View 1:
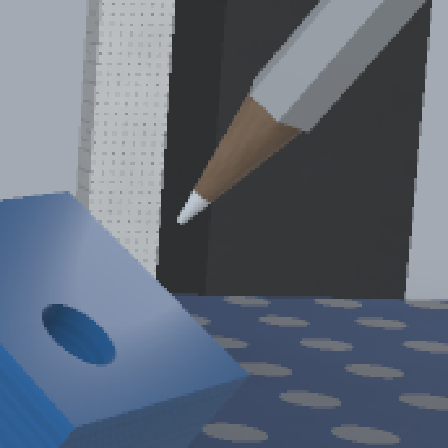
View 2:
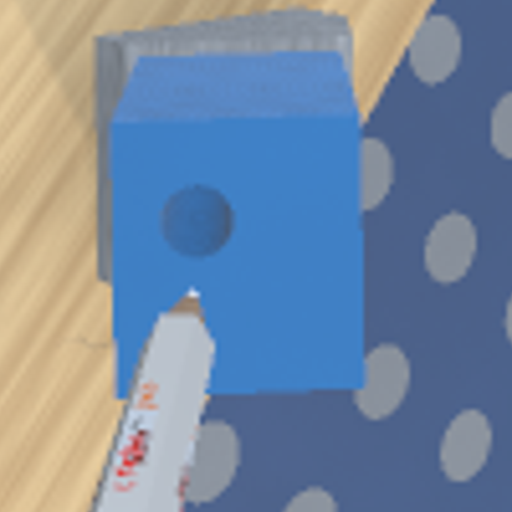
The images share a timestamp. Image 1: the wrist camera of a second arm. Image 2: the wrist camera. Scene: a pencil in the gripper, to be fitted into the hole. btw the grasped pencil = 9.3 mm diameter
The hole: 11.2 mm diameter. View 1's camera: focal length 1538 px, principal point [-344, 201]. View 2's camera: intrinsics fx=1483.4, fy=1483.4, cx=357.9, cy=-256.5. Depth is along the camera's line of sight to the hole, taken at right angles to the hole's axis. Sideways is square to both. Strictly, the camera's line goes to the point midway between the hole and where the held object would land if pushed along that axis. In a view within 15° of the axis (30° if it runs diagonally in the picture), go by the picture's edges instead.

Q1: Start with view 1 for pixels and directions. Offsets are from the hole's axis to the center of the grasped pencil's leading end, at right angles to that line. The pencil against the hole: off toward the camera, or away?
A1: away

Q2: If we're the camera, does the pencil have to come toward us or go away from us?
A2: toward us

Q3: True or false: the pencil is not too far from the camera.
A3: False

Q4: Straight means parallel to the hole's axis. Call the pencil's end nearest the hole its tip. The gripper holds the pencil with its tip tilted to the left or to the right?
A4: The tip is tilted to the left.

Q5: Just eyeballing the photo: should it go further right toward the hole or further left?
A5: It should go further left.

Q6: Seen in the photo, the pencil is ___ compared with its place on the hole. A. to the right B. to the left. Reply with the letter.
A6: A

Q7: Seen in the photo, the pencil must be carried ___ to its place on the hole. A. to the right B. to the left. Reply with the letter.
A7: B
